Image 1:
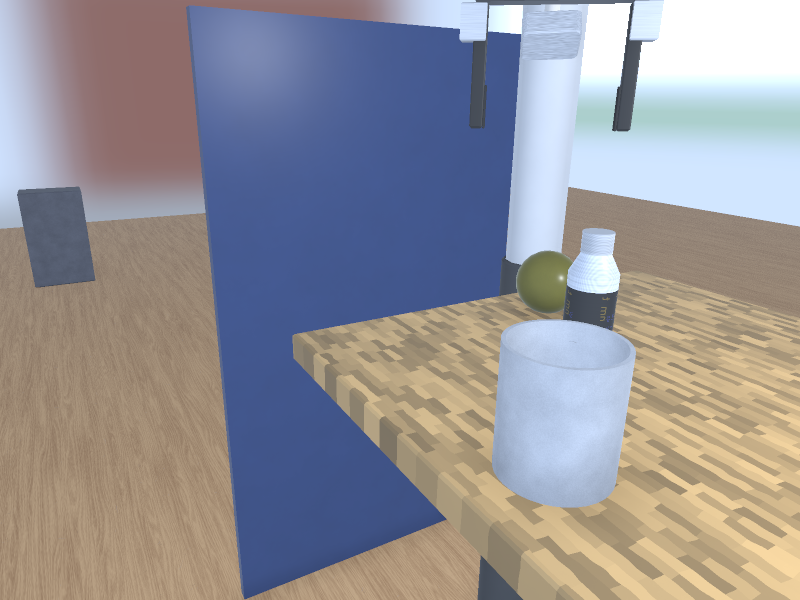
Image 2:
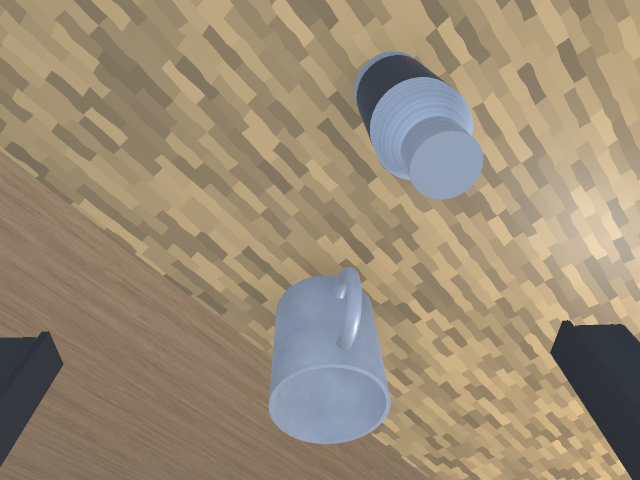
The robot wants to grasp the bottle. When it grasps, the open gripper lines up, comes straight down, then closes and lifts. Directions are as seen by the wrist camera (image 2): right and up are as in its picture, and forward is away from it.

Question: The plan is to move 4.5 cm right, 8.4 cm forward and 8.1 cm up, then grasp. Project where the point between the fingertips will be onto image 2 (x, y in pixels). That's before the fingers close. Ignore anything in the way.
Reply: [423, 95]

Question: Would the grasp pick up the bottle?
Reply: No
